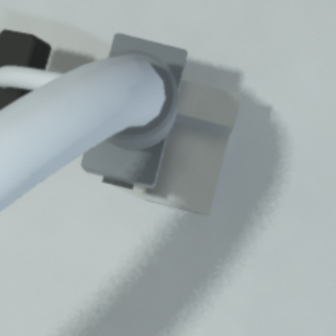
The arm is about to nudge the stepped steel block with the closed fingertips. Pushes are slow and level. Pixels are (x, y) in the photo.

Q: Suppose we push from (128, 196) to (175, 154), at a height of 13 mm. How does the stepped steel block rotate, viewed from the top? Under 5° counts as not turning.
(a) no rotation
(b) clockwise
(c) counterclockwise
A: c
